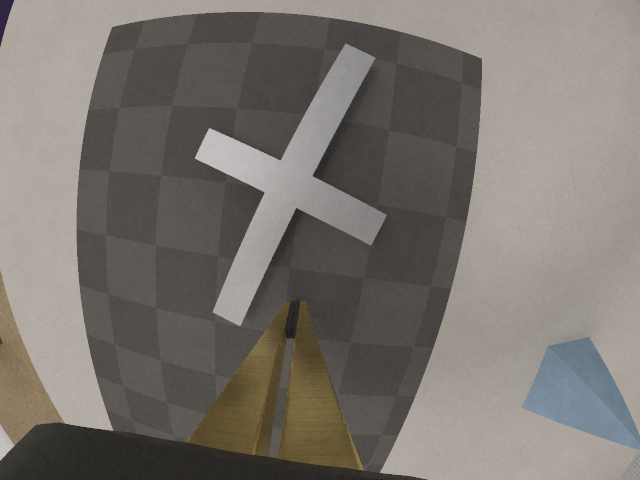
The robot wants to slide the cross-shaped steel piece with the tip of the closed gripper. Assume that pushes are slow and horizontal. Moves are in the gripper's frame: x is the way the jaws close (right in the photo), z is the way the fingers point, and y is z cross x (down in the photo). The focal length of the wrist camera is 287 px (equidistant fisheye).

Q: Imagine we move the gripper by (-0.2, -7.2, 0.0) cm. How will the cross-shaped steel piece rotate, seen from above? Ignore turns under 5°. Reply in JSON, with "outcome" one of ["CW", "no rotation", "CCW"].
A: {"outcome": "no rotation"}

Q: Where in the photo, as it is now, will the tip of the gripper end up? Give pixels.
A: (287, 151)

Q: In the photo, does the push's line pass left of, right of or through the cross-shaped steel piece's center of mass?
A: Through it
